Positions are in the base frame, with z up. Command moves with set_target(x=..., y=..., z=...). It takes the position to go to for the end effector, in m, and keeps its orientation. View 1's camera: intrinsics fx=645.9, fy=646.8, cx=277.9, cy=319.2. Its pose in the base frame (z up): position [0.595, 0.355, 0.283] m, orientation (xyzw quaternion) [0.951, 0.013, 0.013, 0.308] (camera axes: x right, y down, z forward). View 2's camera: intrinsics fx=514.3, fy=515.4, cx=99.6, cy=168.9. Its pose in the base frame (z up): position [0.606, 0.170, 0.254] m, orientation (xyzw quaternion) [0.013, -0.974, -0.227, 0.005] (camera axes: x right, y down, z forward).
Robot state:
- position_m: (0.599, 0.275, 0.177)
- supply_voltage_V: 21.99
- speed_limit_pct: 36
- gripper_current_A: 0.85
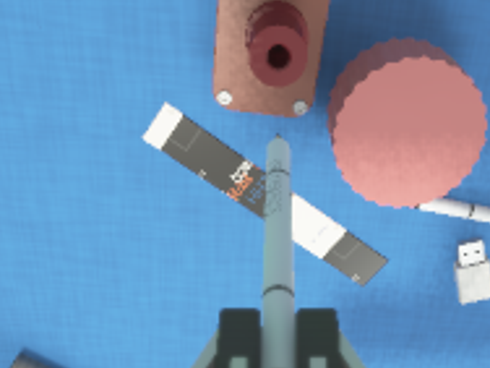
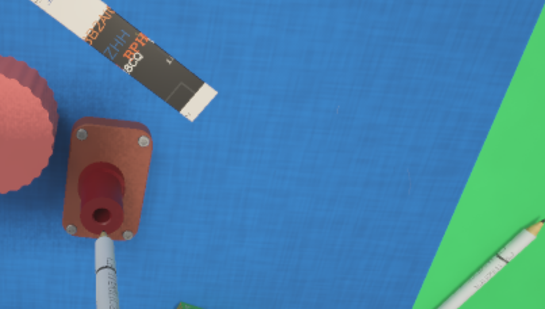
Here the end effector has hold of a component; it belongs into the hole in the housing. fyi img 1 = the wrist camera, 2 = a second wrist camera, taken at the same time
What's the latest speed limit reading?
36%
